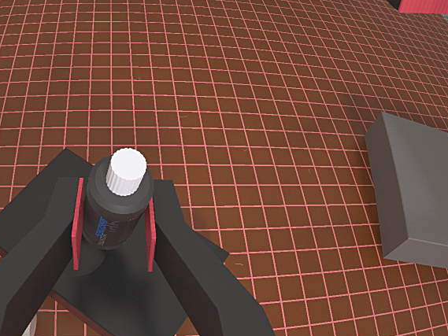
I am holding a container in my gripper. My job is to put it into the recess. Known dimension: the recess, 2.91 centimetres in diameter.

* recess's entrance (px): [76, 248]
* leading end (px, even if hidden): [105, 226]
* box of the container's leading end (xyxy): [84, 206, 126, 246]
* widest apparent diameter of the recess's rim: 59 px
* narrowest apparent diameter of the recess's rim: 54 px
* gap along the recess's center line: 23 mm
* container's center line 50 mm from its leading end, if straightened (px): [105, 159]
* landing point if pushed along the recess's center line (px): [106, 247]

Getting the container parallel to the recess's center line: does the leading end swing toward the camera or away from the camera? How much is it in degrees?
toward, 8°

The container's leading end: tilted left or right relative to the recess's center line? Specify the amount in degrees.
left, 7°
